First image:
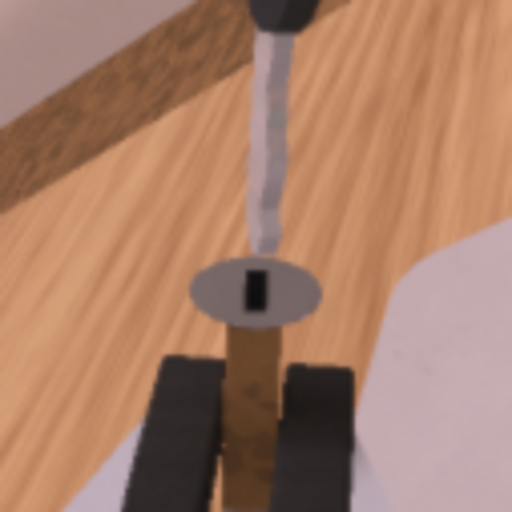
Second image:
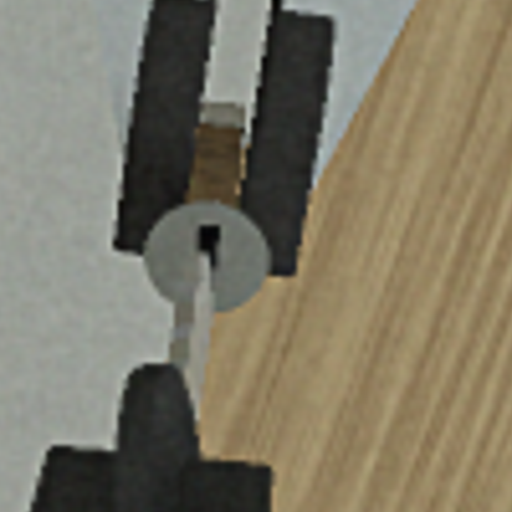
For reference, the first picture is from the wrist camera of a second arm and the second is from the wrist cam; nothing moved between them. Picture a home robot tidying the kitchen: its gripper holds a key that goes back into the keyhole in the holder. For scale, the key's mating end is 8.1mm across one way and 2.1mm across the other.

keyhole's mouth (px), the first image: x=256, y=291
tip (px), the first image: x=262, y=252
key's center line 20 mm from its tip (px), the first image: x=273, y=61
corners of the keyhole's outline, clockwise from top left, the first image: x=245, y=269, x=268, y=270, x=266, y=313, x=243, y=312
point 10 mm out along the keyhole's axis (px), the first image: x=259, y=207
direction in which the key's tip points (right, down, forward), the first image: [-0.06, 0.98, 0.20]
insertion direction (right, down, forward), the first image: [-0.04, 0.93, 0.37]
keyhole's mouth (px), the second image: x=206, y=258
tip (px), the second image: x=200, y=263
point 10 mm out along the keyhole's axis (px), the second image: x=200, y=302
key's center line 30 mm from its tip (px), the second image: x=170, y=461
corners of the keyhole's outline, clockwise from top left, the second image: x=198, y=224, x=220, y=226, x=214, y=292, x=192, y=290
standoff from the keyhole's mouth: 0.64 cm
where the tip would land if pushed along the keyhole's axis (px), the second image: x=203, y=235
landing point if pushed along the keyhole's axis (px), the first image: x=260, y=305
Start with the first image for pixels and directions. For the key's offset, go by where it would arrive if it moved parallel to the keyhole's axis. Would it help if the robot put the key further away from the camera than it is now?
Yes
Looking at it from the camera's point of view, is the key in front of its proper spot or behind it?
front
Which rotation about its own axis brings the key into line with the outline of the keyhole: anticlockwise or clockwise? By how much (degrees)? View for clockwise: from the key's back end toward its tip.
clockwise, 14°
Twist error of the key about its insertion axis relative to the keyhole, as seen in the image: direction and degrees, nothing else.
counterclockwise 14°
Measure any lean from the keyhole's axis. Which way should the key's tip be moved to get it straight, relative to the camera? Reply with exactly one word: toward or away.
away
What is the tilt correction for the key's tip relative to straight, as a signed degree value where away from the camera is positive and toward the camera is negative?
+10°
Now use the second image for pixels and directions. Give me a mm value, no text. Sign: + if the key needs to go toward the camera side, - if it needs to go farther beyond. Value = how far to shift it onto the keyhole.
-2.8
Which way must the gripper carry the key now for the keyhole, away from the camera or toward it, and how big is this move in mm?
Away from the camera, 2.8 mm.
